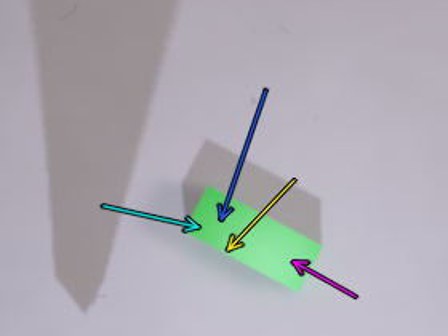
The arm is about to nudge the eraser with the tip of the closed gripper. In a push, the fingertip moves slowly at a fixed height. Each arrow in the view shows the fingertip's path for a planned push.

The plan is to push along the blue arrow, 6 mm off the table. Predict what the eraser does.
It slides, and turns counterclockwise by about 25° (seen from above).
